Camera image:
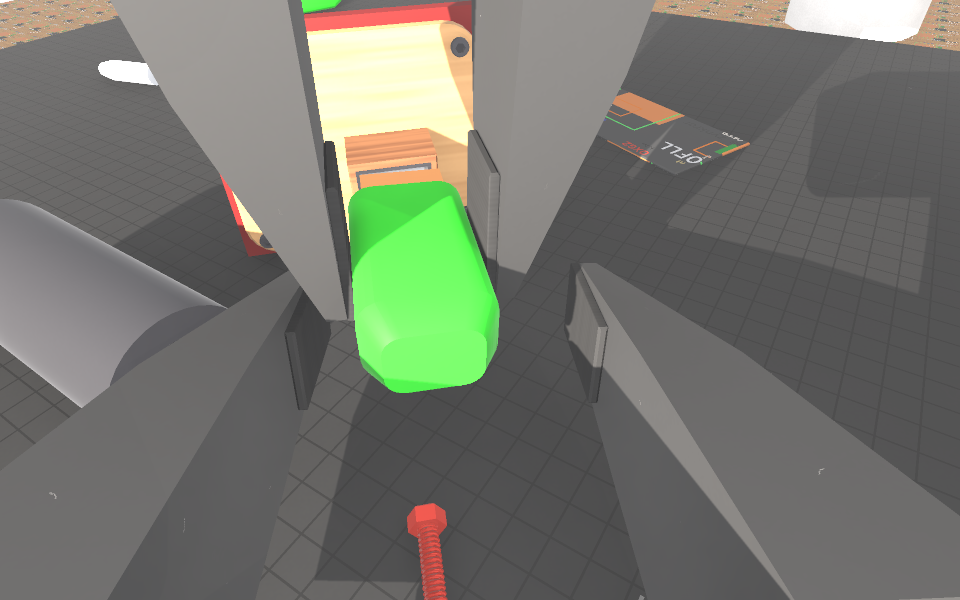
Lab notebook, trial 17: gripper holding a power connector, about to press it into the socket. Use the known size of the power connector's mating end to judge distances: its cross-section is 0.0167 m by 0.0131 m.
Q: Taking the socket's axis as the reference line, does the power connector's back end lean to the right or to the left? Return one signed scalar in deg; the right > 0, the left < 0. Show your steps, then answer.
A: Leading end at [401, 198]
50 mm back along its center line: [434, 360]
If it were straight, that would be at [440, 361]
The difference has a component of 5.0 px to the left
At about 6.55 px/mm, that's 5.0 / 6.55 = 0.8 mm
Its back end leans asin(0.8 / 50) = 1° that way, so its leading end points to the right
Answer: -1
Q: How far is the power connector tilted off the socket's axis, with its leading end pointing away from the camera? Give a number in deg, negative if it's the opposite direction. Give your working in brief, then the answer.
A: Leading end at [401, 198]
50 mm back along its center line: [434, 360]
If it were straight, that would be at [440, 361]
The difference has a component of 1.6 px nearer to the camera
At about 4.51 px/mm, that's 1.6 / 4.51 = 0.4 mm
Its back end leans asin(0.4 / 50) = 0° that way
Answer: 0
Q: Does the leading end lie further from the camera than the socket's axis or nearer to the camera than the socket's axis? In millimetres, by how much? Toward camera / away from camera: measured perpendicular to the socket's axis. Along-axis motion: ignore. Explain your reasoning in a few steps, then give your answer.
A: Leading end at [401, 198], socket at [397, 193]
Gap along the axis ≈ 22.7 mm
Pushed straight in, it lands at [391, 152]
Its miss has a component of 41.7 px nearer to the camera
Scale that way ≈ 3.59 px/mm
Offset = 41.7 / 3.59 = 11.6 mm
Answer: 11.6 mm nearer
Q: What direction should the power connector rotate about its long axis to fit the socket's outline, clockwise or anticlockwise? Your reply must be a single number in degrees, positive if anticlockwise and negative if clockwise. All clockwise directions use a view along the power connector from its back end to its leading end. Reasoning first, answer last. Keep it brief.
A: Across its leading end, its midline runs from [363, 201] to [440, 195]
Matched to the socket, that would run from [363, 203] to [439, 193]
So it's rolled about 2° clockwise
Answer: 2
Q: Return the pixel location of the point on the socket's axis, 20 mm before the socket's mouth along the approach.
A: [406, 236]
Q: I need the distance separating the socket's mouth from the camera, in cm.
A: 15.5 cm
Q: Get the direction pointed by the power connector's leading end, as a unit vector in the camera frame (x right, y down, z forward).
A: [-0.20, -0.63, 0.75]
